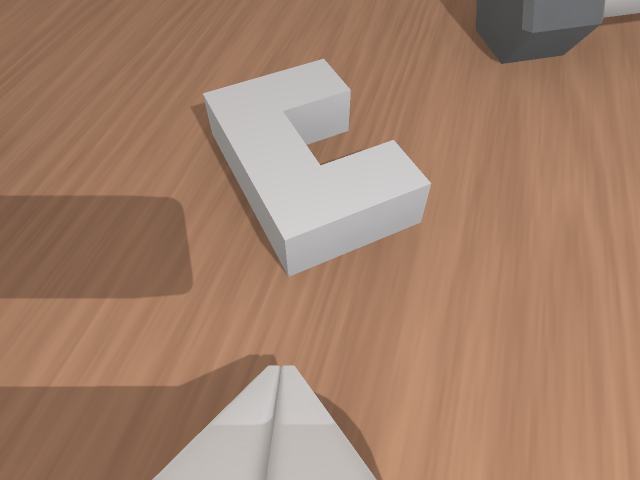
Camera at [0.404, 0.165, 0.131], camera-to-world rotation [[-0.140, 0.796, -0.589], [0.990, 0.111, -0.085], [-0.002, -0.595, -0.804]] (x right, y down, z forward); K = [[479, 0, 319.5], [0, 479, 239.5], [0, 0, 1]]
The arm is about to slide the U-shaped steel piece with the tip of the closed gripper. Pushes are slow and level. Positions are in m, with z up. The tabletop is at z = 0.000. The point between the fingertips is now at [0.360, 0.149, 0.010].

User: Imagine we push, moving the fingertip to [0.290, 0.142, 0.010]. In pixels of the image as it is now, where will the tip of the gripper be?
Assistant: [300, 179]

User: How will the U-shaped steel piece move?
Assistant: It slides along with almost no turn.
